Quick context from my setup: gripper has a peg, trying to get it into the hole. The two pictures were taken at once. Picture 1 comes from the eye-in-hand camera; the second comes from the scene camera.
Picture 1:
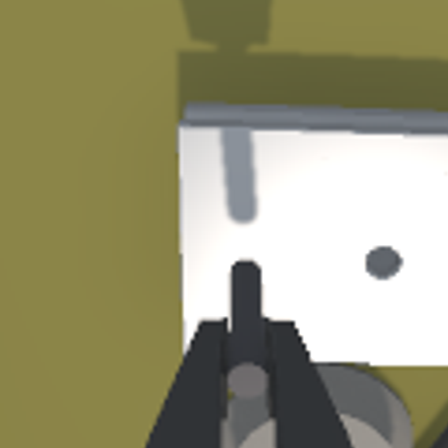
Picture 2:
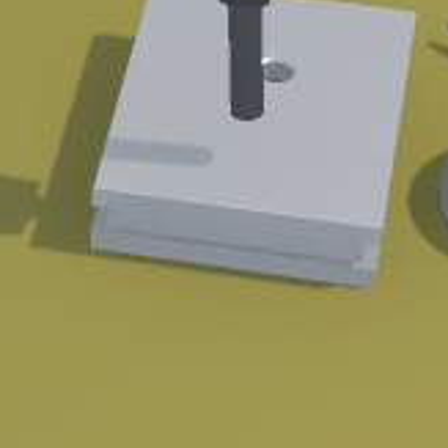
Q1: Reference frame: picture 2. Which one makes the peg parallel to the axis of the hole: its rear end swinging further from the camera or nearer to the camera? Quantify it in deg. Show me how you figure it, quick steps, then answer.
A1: If it were straight, the peg would be seen about 51° from end-on
It's seen about 56° from end-on
Its rear end leans 56 - 51 = 5° further from the camera, so its leading end points nearer to the camera
Final answer: 5° nearer
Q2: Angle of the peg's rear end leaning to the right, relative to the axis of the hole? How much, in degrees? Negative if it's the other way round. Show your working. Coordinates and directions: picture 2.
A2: Leading end at (247, 111)
20 mm back along its center line: (245, 36)
If it were straight, that would be at (253, 41)
The difference has a component of 8.0 px to the left
At about 4.48 px/mm, that's 8.0 / 4.48 = 1.8 mm
Its rear end leans asin(1.8 / 20) = 5° that way, so its leading end points to the right
Final answer: -5
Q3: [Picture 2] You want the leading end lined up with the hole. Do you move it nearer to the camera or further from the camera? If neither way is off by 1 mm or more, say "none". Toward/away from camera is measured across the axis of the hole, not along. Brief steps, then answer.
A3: Picture 2: leading end at (247, 111), hole at (275, 69)
Picture 1: leading end at (246, 273), hole at (383, 263)
Let g be the gap along the axis, d the offset away from picture 2's camera, and s the offset to the right in picture 2
s ≈ -5.7 mm
In picture 2 it looks -10.1 mm out along the axis: 0.79 g + 0.61 d = -10.1
In picture 1 it looks -33.0 mm across the axis (right is positive): 0.99 d - 0.12 s = -33.0
Solving: g = 13.5 mm, d = -34.0 mm
Final answer: further
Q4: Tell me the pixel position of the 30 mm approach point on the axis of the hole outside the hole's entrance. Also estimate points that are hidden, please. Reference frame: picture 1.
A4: (391, 324)
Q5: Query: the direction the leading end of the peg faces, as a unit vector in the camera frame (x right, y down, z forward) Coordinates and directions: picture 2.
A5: [0.05, 0.78, 0.62]
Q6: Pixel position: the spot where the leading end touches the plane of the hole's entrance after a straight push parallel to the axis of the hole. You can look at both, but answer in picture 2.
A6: (242, 156)
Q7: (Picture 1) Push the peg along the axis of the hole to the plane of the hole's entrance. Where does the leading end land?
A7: (249, 247)
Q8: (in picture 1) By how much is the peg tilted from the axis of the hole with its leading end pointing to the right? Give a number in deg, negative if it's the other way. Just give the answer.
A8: -4
